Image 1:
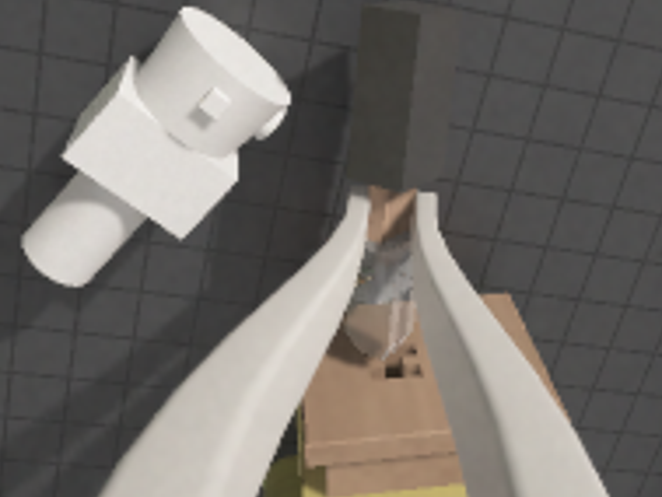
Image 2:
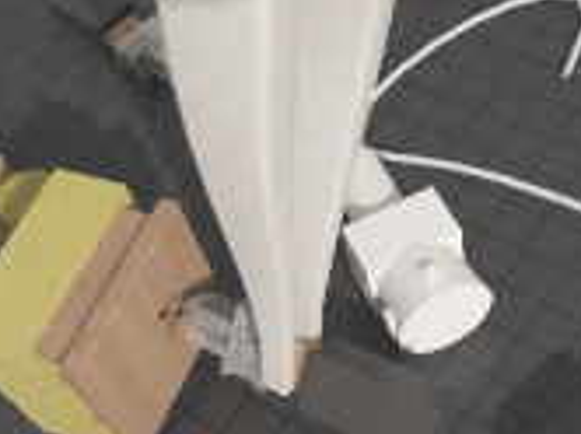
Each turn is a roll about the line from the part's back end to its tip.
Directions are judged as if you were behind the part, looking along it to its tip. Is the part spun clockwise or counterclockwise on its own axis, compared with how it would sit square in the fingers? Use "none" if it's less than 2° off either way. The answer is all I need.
Clockwise

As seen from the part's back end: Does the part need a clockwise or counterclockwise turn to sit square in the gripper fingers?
Counterclockwise

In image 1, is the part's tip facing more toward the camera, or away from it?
Away
